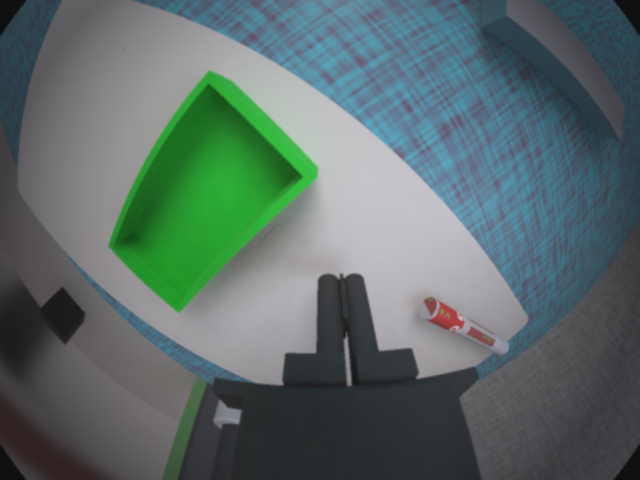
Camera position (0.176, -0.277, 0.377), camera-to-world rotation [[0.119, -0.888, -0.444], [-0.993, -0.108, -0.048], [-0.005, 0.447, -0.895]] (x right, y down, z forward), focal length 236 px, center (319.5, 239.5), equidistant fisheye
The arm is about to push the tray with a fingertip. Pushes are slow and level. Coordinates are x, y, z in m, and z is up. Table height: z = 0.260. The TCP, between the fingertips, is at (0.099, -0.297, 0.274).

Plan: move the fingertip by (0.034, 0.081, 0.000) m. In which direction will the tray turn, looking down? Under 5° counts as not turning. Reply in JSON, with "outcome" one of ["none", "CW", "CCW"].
{"outcome": "none"}
